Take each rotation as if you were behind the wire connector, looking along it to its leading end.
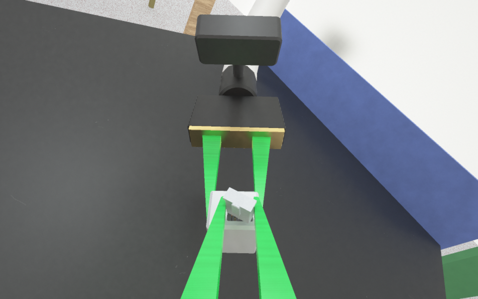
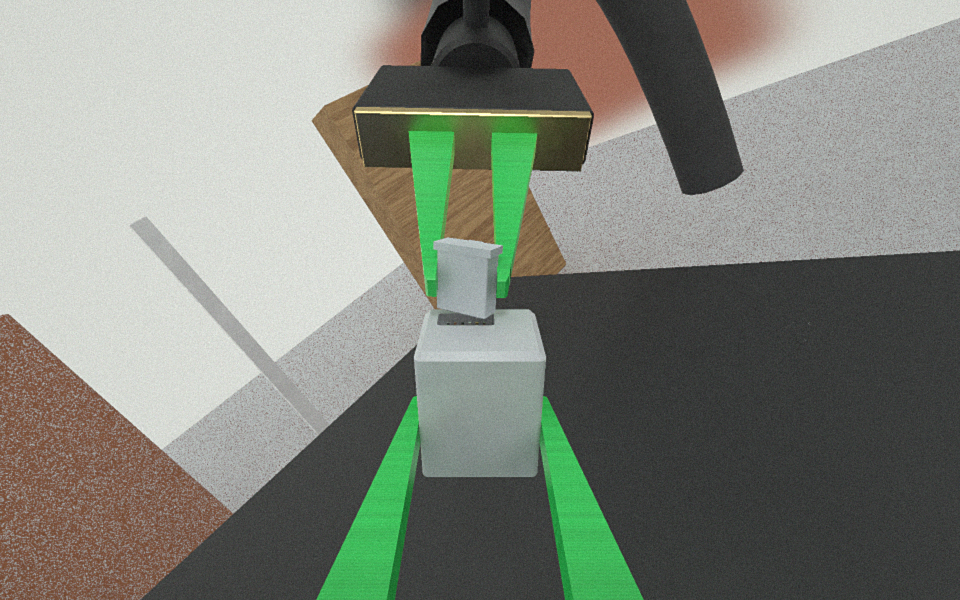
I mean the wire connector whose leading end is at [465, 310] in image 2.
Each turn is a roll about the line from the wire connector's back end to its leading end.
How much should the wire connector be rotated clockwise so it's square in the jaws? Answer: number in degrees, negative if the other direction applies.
-28
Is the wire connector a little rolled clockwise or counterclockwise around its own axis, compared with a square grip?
clockwise
